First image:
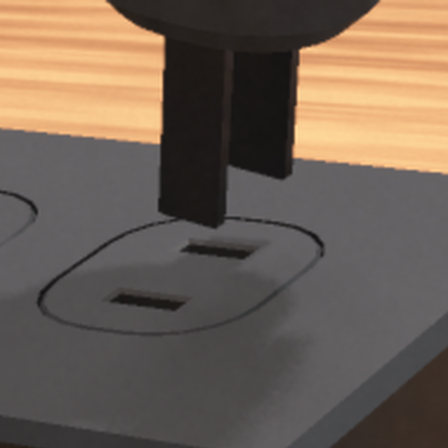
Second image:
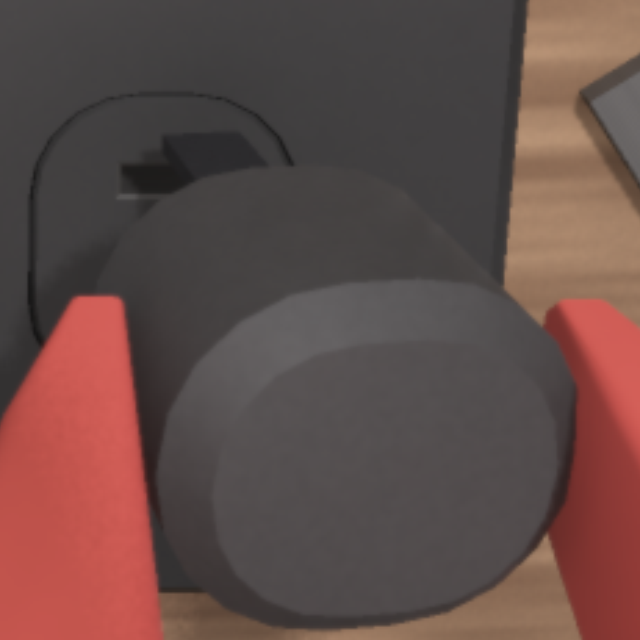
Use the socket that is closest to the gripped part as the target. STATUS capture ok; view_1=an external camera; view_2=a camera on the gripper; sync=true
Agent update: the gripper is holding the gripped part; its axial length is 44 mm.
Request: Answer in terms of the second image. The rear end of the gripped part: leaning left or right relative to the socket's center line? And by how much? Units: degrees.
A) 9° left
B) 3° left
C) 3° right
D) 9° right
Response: D
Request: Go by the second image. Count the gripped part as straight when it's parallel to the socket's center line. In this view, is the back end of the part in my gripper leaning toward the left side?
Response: No
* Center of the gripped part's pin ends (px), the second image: (196, 213)
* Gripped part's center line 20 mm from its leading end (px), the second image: (268, 315)
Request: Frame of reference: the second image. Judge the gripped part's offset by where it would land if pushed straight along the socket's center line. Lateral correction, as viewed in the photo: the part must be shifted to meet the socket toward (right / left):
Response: Left
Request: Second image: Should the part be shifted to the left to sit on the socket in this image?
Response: Yes
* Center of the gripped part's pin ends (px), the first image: (225, 196)
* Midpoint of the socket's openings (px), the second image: (162, 251)
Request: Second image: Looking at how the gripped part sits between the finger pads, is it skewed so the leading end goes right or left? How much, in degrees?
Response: 9° left
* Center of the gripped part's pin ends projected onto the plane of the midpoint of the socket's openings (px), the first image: (231, 253)
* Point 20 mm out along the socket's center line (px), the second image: (184, 353)
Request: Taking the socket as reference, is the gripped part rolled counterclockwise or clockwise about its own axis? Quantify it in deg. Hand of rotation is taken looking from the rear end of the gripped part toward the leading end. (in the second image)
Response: 0°
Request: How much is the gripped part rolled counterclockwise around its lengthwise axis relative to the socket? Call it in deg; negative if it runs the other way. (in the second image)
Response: 0
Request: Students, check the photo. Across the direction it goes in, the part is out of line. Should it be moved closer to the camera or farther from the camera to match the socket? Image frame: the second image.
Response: Farther
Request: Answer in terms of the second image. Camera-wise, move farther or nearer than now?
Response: Farther
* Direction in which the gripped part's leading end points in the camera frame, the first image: [0.00, 0.85, 0.53]
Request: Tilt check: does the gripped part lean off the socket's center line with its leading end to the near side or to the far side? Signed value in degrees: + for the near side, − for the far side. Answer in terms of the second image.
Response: 2
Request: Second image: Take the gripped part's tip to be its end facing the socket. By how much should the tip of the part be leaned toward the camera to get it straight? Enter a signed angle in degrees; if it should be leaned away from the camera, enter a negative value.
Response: -2°
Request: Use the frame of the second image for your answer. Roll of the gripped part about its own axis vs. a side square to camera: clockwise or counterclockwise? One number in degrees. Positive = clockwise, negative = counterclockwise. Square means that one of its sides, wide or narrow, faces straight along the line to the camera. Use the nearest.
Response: 35
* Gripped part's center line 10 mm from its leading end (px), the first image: (230, 97)
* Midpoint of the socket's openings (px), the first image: (181, 273)
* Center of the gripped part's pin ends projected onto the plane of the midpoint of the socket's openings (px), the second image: (189, 188)
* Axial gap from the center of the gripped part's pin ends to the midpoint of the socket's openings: 5.8 mm
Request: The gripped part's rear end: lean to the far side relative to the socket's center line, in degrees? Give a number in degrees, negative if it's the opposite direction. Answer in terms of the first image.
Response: -5
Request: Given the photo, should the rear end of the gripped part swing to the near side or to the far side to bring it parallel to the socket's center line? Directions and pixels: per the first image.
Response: Far side
